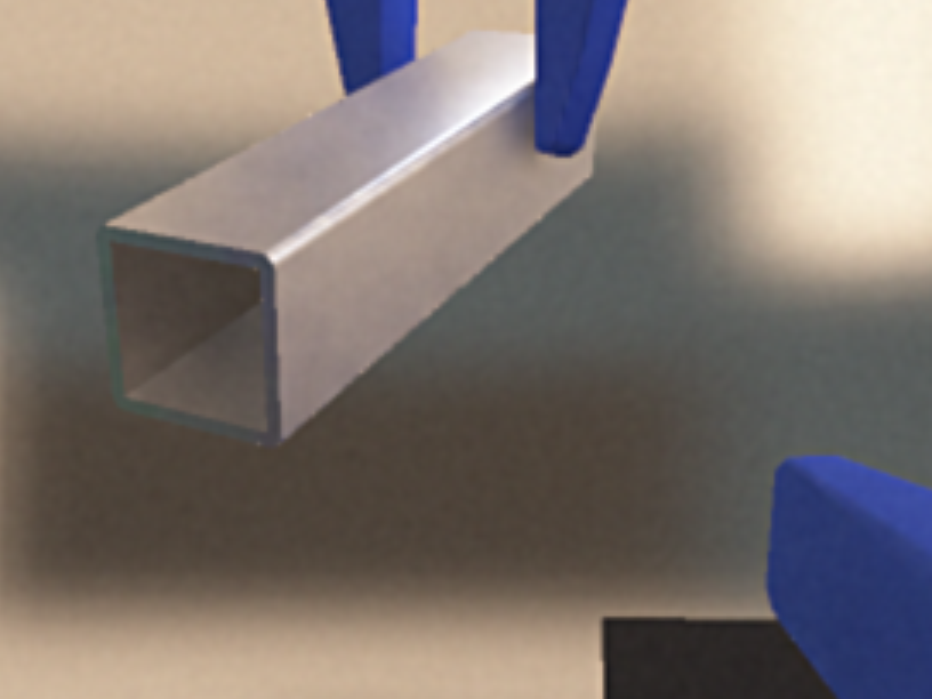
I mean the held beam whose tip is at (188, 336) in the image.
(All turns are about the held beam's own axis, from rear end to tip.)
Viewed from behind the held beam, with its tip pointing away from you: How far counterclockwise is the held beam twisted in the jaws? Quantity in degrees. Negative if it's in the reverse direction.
12
